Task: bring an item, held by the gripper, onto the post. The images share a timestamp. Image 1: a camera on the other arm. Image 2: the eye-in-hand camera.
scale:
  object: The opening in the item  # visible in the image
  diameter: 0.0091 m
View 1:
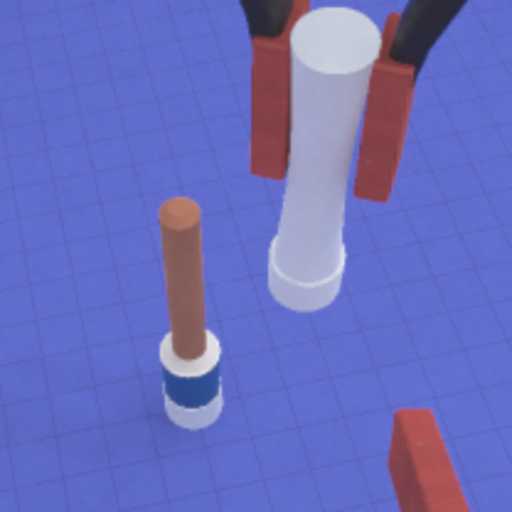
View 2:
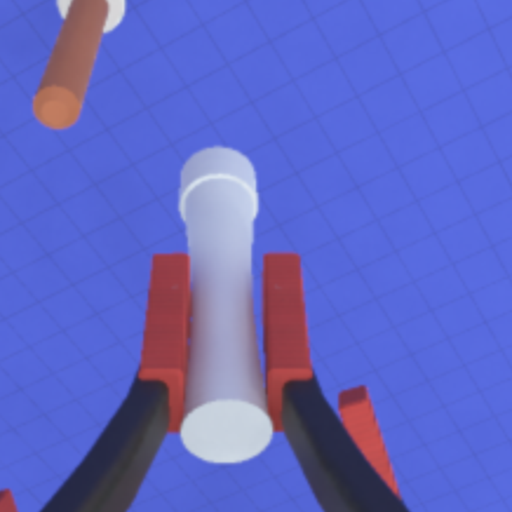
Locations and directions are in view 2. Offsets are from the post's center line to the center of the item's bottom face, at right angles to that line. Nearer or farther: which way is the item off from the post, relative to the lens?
Farther

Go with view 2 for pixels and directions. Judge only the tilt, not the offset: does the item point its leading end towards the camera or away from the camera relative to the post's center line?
towards

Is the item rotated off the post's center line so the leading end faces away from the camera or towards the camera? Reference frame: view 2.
towards

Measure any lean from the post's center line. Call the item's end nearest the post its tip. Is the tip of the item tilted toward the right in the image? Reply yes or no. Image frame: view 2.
no

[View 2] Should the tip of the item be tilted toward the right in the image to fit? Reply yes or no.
yes
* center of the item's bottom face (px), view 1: [303, 281]
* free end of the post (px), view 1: [179, 207]
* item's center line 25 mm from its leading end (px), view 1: [314, 200]
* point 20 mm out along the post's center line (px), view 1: [173, 136]
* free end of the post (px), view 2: [54, 112]
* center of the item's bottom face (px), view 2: [217, 178]
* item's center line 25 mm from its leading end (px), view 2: [220, 263]
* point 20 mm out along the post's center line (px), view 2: [36, 168]
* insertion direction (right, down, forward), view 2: [-0.02, -0.53, 0.85]
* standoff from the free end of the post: 2 mm
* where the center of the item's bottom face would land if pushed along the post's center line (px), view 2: [217, 172]
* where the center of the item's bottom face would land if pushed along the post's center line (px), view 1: [303, 287]
